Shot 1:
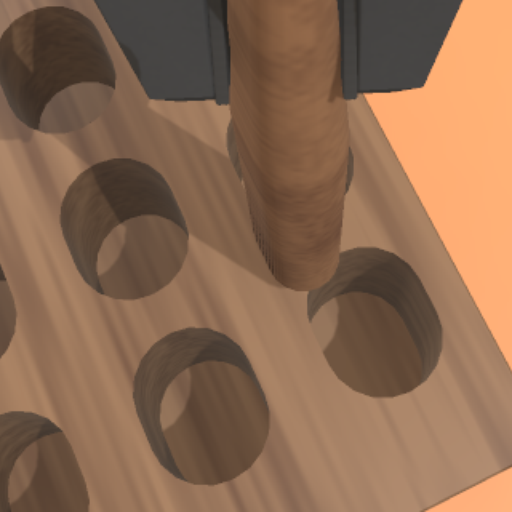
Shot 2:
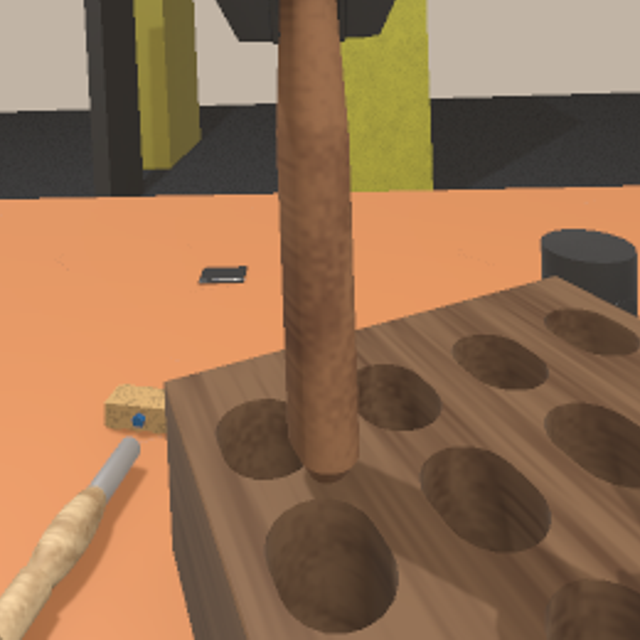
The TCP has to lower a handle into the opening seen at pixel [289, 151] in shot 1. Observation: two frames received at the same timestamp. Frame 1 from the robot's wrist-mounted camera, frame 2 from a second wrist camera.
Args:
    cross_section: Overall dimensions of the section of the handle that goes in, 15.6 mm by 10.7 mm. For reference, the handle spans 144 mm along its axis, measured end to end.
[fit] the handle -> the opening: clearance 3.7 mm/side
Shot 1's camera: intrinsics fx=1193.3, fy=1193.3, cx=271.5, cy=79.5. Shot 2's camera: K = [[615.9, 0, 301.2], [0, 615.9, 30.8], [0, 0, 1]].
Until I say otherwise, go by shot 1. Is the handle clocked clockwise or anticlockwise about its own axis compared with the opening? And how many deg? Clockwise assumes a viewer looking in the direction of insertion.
0°
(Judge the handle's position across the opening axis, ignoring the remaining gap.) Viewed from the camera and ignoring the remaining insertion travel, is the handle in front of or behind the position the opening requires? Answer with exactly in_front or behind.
in_front
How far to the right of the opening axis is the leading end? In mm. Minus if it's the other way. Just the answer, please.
0.4
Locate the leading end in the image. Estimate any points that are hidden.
[296, 247]
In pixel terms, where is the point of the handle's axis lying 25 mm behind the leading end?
[293, 203]
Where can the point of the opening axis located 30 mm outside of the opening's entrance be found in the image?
[286, 83]
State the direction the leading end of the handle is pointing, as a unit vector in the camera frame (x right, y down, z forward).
[0.03, 0.36, 0.93]
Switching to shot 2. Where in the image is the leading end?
[323, 463]
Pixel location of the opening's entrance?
[329, 558]
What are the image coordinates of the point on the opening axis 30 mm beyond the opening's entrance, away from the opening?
[321, 365]
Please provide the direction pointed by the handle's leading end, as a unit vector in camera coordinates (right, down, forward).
[0.04, 1.00, 0.04]
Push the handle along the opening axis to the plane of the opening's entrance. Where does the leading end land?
[324, 477]
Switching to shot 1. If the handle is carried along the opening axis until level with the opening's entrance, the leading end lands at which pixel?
[296, 250]
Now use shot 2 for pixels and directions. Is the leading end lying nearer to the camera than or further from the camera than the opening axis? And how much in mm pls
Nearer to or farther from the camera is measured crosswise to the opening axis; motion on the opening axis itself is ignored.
16.0 mm further
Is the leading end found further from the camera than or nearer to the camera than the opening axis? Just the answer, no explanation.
Further
